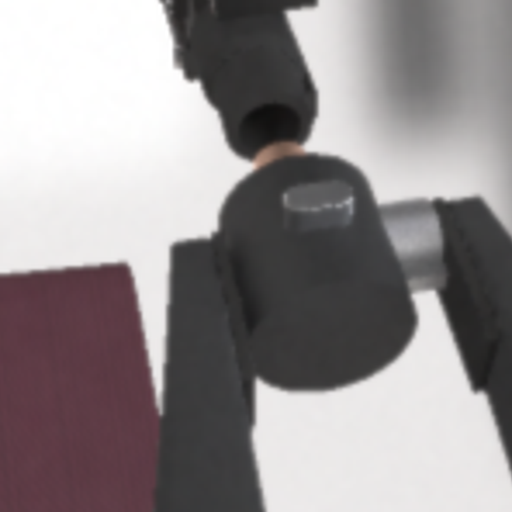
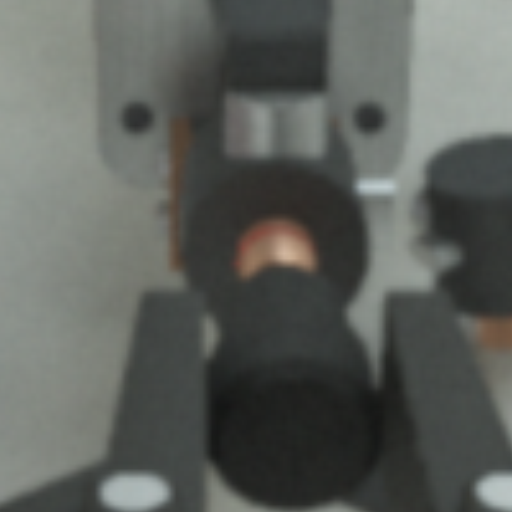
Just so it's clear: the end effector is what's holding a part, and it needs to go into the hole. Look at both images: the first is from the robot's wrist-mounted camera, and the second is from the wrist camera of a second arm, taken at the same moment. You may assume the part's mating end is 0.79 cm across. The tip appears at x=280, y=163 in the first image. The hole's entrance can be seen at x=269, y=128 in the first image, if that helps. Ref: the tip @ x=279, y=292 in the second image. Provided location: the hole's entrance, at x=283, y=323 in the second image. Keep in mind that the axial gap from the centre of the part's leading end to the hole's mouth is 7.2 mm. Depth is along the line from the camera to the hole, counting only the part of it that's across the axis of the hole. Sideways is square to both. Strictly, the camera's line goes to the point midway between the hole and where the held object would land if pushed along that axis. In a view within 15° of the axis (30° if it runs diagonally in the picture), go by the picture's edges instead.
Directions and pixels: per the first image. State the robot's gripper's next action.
It's lined up and straight, so slide it straight in.
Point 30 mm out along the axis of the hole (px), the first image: x=319, y=292
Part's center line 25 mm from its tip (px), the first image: x=323, y=307
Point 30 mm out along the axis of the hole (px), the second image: x=272, y=206
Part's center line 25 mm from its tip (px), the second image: x=270, y=198
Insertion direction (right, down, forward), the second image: [0.00, 0.48, -0.88]
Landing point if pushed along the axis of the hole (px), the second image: x=282, y=323
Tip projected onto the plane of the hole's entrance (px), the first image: x=269, y=129
